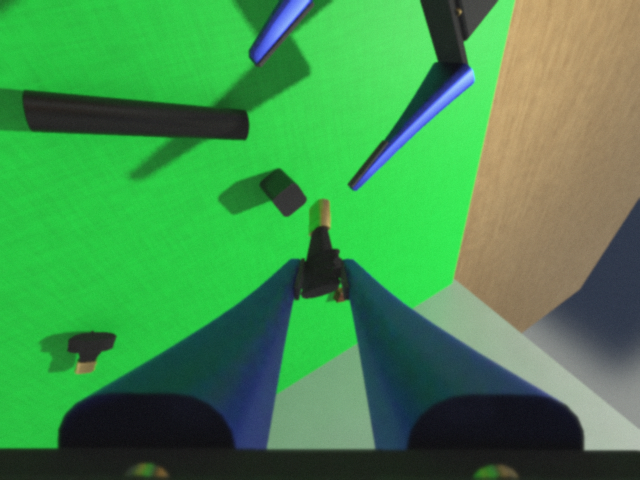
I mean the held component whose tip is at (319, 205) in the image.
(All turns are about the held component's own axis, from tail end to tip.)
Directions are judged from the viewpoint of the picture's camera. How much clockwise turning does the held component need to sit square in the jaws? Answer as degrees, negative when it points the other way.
-26
